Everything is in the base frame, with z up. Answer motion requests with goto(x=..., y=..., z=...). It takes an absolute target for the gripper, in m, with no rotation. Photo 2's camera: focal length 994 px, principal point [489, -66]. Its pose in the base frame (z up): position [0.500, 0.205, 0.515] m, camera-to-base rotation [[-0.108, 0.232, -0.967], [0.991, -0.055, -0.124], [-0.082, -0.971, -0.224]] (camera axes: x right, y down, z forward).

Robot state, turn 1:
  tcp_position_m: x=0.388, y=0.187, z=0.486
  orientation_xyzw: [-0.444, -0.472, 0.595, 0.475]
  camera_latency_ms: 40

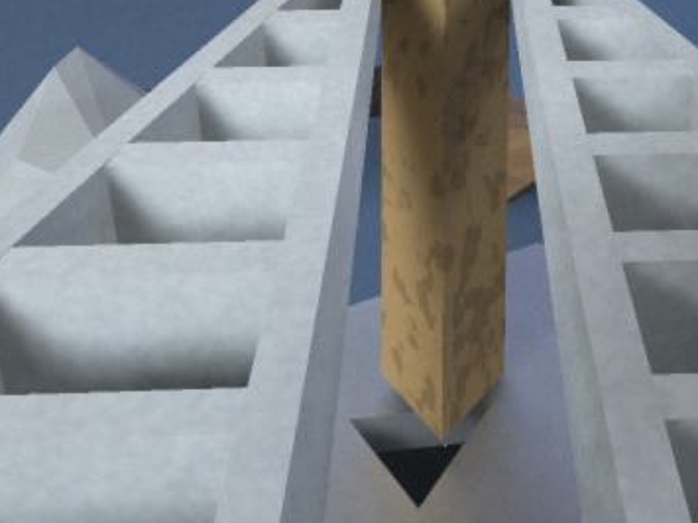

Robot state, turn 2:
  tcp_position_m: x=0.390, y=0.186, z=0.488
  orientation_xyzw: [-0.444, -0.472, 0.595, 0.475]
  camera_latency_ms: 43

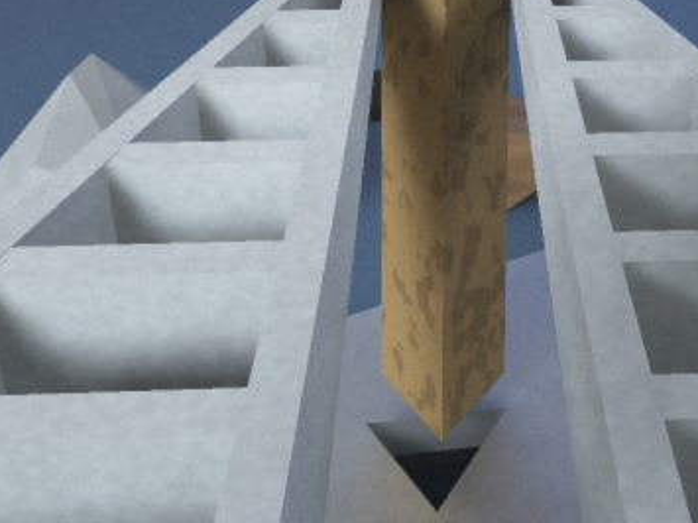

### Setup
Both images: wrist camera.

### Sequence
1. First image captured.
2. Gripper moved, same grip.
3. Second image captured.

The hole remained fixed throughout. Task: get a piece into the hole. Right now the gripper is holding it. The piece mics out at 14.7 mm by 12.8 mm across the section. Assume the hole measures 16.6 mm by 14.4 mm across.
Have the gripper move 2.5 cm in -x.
goto(x=0.365, y=0.186, z=0.488)
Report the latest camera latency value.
43 ms
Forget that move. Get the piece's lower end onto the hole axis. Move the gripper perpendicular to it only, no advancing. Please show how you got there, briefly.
Now at x=0.390, y=0.186, z=0.488
Move by x=0.005, y=0.000, z=0.000
x: 0.390 + 0.005 = 0.395
y: 0.186 + 0.000 = 0.186
z: 0.488 + 0.000 = 0.488
=> goto(x=0.395, y=0.186, z=0.488)
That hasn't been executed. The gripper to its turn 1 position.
goto(x=0.388, y=0.187, z=0.486)
